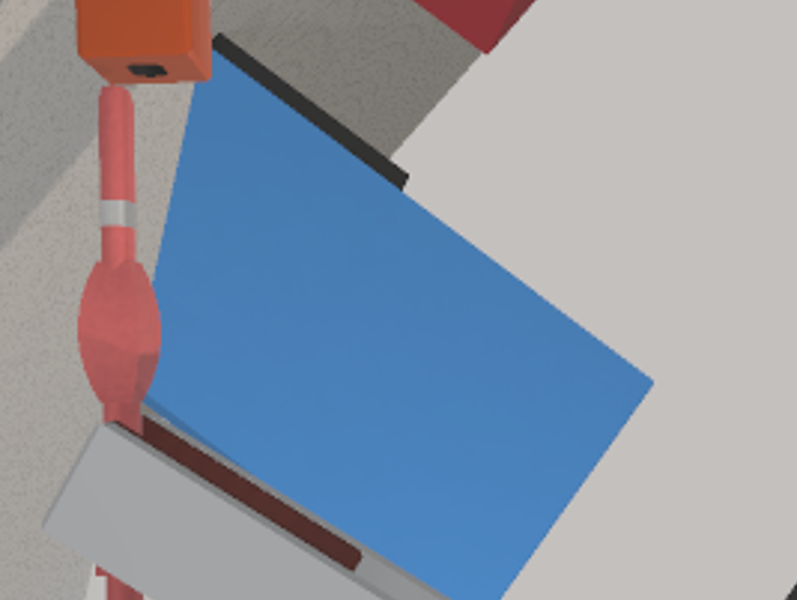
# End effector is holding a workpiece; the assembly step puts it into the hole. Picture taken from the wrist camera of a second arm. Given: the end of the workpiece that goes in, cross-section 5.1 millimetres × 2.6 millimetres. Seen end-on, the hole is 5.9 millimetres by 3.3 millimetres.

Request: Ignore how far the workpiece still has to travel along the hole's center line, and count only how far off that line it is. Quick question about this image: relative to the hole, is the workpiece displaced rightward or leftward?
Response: It's displaced leftward.
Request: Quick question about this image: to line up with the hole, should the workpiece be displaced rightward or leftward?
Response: It should be displaced rightward.
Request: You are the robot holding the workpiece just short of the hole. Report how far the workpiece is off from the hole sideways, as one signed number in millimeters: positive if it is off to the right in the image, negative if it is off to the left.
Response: -3.0 mm
